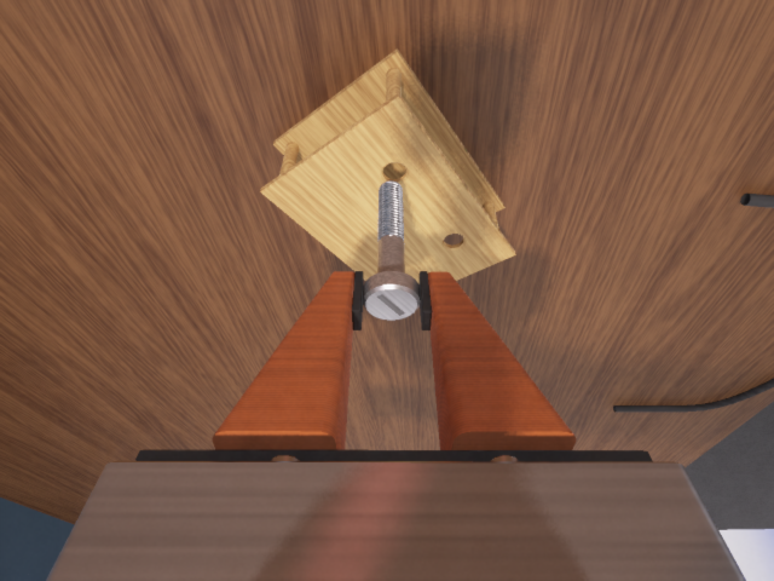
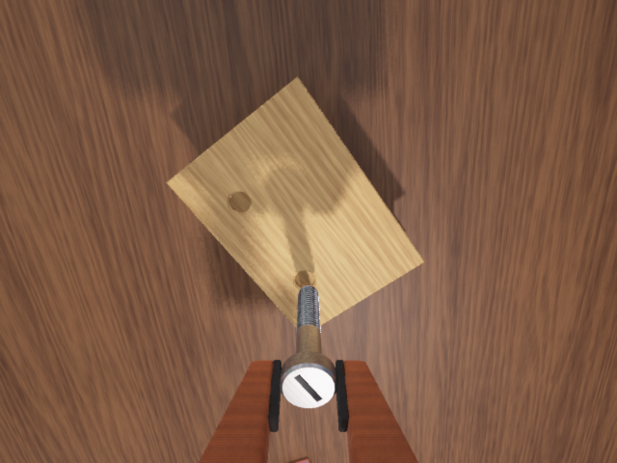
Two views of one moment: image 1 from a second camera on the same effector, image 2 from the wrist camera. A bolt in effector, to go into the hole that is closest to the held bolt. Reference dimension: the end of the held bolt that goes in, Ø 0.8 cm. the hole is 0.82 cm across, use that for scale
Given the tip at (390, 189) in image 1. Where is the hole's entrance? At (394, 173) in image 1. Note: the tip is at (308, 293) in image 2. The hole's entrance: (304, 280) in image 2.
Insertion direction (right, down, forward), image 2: [0.00, -0.36, 0.93]
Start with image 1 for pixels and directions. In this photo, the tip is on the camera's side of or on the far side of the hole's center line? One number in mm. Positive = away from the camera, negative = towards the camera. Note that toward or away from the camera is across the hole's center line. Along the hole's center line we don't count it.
-0.7
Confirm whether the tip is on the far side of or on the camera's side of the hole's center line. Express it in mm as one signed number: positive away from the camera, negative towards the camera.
-0.7
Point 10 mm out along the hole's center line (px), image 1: (394, 192)
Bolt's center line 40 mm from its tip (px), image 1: (391, 283)
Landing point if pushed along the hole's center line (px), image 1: (390, 172)
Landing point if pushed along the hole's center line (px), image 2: (308, 281)
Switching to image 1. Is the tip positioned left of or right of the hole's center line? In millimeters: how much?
Left, 1.4 mm
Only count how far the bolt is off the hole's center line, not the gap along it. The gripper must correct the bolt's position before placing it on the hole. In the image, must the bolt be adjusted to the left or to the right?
To the right
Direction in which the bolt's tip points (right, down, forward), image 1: [0.00, -0.78, 0.63]
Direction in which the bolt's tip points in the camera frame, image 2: [0.00, -0.36, 0.93]
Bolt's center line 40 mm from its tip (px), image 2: (308, 368)
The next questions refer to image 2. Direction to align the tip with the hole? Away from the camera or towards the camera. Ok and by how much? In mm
Towards, 0.6 mm
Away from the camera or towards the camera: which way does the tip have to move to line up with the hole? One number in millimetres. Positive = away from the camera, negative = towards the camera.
-0.6
